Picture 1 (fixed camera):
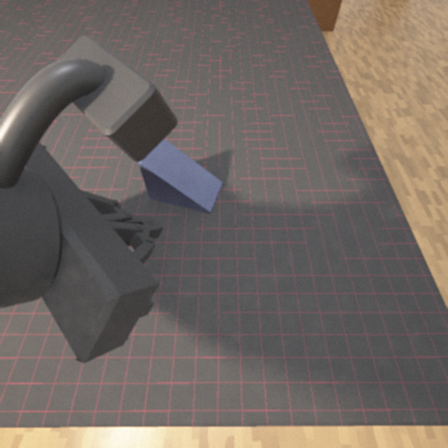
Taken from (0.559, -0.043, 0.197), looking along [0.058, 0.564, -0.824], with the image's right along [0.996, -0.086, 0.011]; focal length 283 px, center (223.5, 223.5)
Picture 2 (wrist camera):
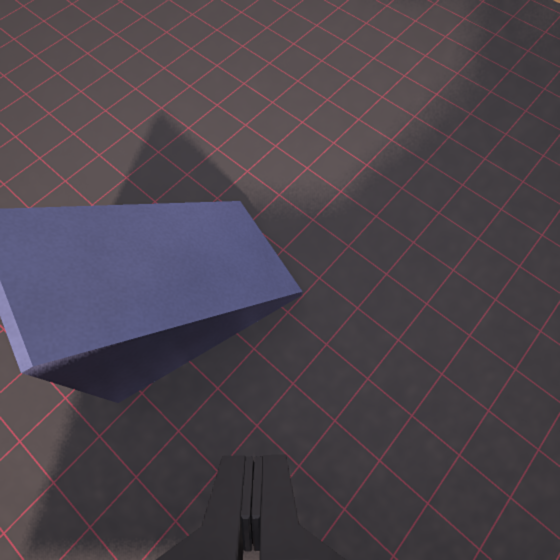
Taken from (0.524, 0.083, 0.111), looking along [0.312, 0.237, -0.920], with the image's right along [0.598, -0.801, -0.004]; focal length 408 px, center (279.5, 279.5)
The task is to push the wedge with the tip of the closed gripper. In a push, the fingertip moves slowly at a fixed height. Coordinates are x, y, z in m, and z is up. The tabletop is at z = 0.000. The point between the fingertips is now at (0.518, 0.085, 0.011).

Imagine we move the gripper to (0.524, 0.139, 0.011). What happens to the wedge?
It slides, and turns clockwise by about 35° (seen from above).
